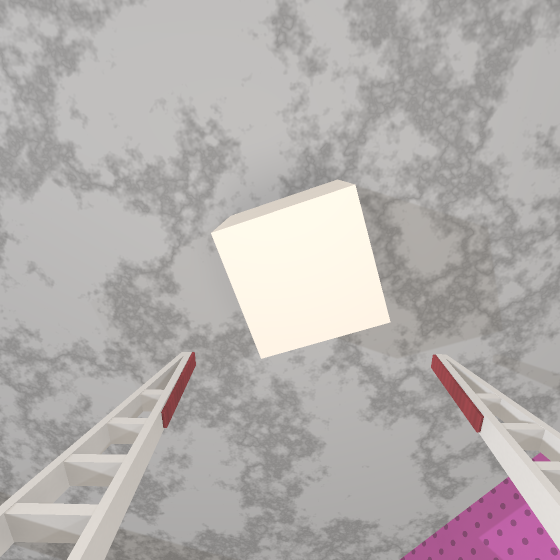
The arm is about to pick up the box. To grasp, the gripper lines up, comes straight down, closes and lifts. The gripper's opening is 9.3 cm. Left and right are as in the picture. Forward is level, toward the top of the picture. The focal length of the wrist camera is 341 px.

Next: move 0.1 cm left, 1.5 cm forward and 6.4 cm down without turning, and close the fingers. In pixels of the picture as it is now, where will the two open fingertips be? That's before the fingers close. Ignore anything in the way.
(220, 274) and (387, 274)

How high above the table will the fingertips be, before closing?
5.8 cm

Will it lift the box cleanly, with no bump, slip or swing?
Yes
